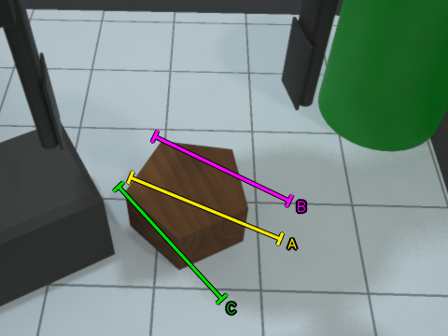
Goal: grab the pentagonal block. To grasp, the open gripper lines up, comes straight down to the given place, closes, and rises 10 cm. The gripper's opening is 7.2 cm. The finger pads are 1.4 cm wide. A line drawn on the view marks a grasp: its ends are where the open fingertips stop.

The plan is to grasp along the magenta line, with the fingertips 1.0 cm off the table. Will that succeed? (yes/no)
no
